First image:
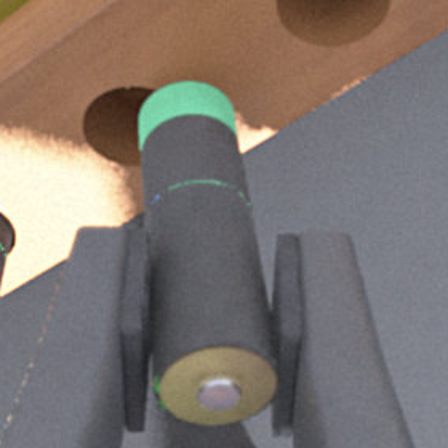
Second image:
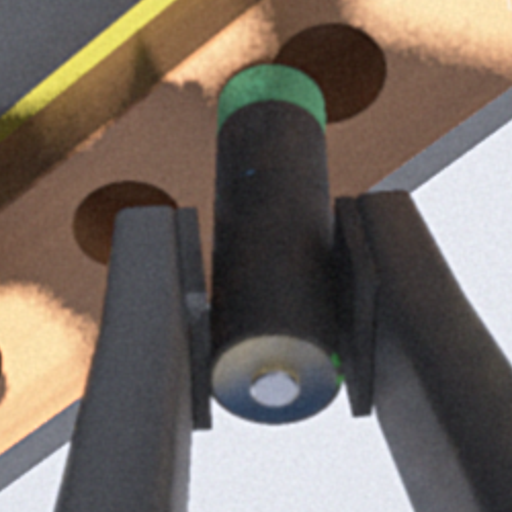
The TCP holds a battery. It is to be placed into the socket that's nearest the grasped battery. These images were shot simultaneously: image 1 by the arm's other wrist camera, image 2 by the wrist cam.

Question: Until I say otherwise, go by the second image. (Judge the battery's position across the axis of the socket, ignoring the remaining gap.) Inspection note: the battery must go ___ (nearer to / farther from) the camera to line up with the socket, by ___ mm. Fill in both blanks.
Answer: Nearer to, 1.9 mm
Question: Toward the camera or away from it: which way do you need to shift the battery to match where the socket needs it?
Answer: Toward
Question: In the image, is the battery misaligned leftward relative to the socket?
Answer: Yes
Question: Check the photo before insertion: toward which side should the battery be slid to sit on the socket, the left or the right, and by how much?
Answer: The right, 8.6 mm
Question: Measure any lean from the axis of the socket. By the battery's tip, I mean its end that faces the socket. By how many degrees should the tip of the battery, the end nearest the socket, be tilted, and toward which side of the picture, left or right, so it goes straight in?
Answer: 5° to the left
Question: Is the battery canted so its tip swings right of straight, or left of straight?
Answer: Right
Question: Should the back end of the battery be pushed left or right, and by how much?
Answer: Right, 5°
